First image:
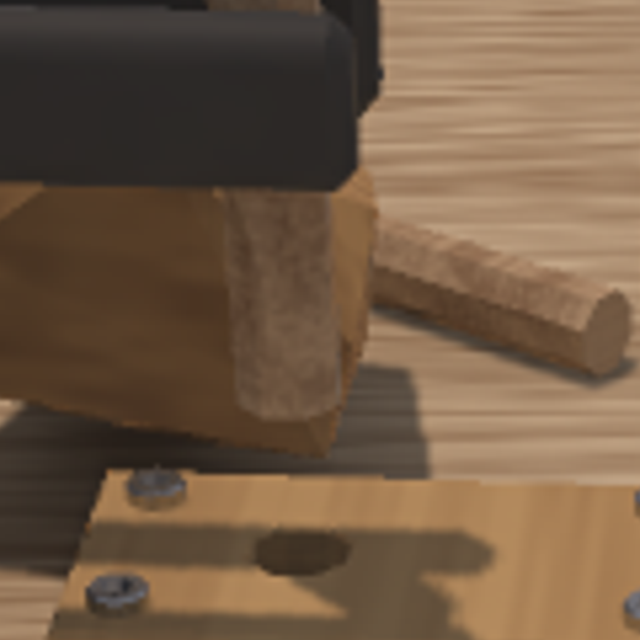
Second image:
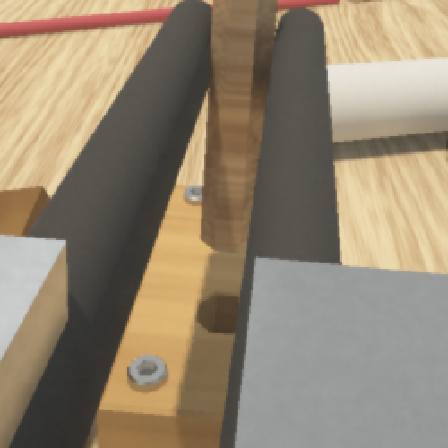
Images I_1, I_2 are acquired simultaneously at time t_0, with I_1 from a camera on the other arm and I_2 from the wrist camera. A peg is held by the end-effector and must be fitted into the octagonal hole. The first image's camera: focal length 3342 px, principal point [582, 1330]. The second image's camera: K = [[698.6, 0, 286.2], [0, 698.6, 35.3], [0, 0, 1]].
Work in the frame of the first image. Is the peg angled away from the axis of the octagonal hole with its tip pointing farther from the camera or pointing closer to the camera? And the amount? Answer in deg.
0 deg

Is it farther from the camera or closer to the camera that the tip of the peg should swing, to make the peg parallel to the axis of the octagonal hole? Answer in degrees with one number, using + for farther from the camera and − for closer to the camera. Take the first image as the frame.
0
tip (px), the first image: [289, 396]
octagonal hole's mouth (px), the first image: [299, 549]
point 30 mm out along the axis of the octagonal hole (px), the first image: [278, 223]
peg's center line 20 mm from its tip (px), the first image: [275, 170]
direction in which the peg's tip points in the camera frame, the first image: [0.00, 0.76, 0.66]
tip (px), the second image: [229, 234]
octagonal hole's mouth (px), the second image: [224, 312]
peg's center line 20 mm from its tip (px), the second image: [238, 117]
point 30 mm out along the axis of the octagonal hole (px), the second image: [235, 145]
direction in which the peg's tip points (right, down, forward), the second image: [-0.09, 0.94, 0.32]
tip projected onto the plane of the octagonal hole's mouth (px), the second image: [224, 311]
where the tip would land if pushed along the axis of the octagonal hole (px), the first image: [299, 549]
